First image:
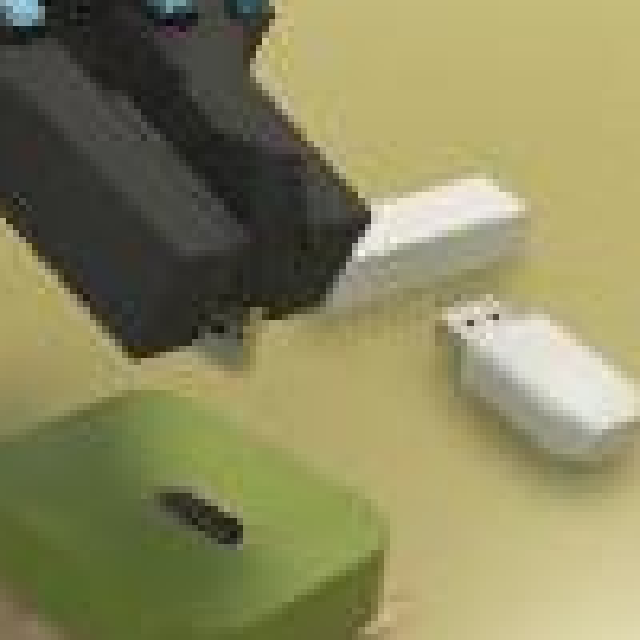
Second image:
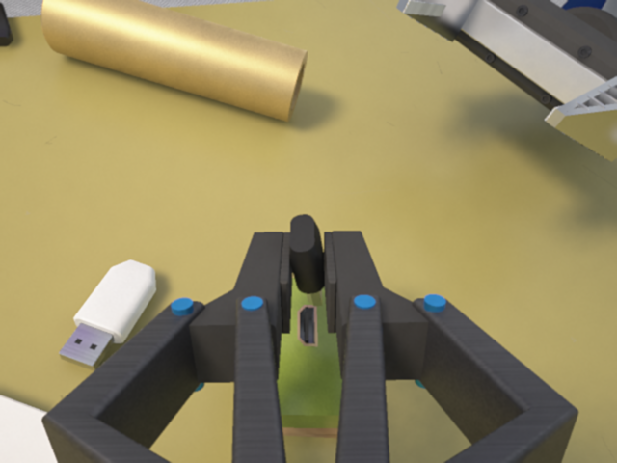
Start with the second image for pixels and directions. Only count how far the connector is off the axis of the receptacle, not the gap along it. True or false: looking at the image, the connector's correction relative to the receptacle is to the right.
False
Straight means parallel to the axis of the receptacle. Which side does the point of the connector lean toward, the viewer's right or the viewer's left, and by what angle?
The viewer's right, 11.4°
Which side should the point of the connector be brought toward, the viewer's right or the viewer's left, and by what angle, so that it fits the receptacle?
The viewer's left, 11.4°
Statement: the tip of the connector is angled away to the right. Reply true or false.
true
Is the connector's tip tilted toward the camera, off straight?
No.
